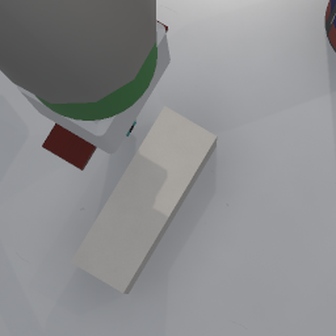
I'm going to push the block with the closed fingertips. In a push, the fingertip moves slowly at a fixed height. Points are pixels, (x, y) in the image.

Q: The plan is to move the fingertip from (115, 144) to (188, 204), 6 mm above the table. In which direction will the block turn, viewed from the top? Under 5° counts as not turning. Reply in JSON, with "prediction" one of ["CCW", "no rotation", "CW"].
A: {"prediction": "CW"}
